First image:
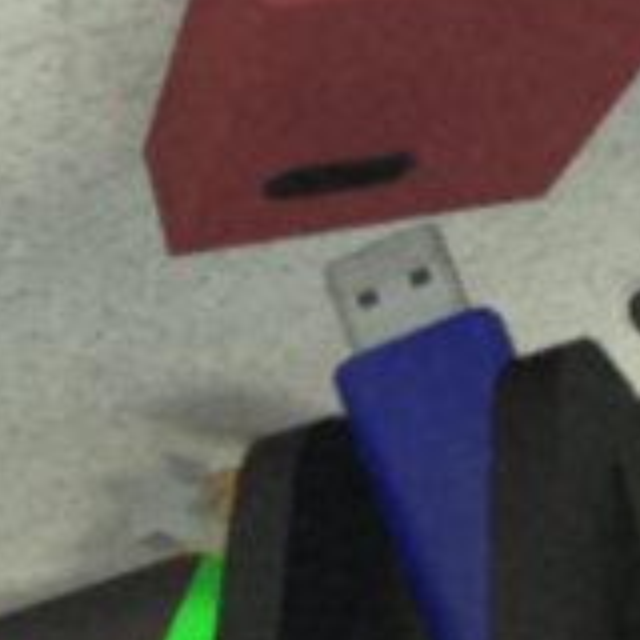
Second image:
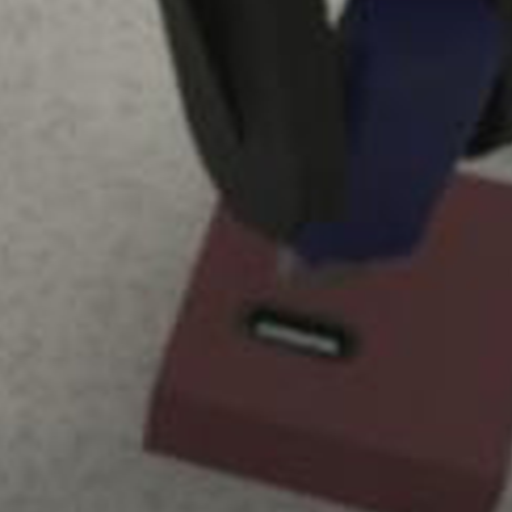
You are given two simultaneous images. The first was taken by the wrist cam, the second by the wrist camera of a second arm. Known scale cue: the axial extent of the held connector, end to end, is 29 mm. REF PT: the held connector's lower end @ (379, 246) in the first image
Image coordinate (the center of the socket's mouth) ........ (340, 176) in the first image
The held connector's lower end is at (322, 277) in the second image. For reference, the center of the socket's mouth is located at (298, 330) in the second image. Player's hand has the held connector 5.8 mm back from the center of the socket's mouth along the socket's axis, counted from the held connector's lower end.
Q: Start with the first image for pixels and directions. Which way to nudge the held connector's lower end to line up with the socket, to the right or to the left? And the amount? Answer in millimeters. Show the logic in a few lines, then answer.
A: Leading end at (379, 246), socket at (340, 176)
Gap along the axis ≈ 5.8 mm
Pushed straight in, it lands at (355, 167)
Its miss has a component of 17.5 px to the right
Scale that way ≈ 14.96 px/mm
Offset = 17.5 / 14.96 = 1.2 mm
Final answer: Left, 1.2 mm

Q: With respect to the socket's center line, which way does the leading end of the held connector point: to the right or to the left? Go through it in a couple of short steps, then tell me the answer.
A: Leading end at (379, 246)
10 mm back along its center line: (433, 386)
If it were straight, that would be at (421, 387)
The difference has a component of 11.9 px to the right
At about 15.64 px/mm, that's 11.9 / 15.64 = 0.8 mm
Its tail end leans asin(0.8 / 10) = 5° that way, so its leading end points to the left
Final answer: Left

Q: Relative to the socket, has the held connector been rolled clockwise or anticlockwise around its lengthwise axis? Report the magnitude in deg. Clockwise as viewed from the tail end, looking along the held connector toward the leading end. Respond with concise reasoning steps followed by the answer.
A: Across its leading end, its midline runs from (322, 270) to (437, 222)
Matched to the socket, that would run from (322, 261) to (435, 231)
So it's rolled about 27° anticlockwise
Final answer: Anticlockwise, 27°

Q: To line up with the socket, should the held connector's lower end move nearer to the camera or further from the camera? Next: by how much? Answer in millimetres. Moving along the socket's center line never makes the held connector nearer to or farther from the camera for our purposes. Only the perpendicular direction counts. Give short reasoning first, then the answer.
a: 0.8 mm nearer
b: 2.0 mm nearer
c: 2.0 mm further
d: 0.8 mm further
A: The first image: leading end at (379, 246), socket at (340, 176)
The second image: leading end at (322, 277), socket at (298, 330)
Let g be the gap along the axis, d the offset away from the first image's camera, and s the offset to the right in the first image
s ≈ 1.2 mm
In the first image it looks 5.1 mm out along the axis: 0.93 g + 0.38 d = 5.1
In the second image it looks 4.7 mm out along the axis: 0.67 g - 0.7 d + 0.23 s = 4.7
Solving: g = 5.8 mm, d = -0.8 mm
Final answer: d

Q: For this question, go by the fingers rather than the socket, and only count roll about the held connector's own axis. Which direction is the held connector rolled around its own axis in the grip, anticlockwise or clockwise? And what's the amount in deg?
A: Clockwise, 17°
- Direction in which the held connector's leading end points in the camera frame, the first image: [-0.36, -0.89, 0.27]
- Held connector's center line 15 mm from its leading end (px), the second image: (371, 154)
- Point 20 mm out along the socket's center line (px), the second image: (339, 160)
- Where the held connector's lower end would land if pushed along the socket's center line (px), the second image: (311, 323)

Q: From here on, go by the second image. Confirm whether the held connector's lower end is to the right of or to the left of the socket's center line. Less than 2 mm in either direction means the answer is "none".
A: none

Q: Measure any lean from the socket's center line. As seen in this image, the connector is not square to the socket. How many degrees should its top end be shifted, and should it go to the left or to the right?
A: 5 degrees, to the left

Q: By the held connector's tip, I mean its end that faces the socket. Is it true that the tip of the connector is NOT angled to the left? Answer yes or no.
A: no
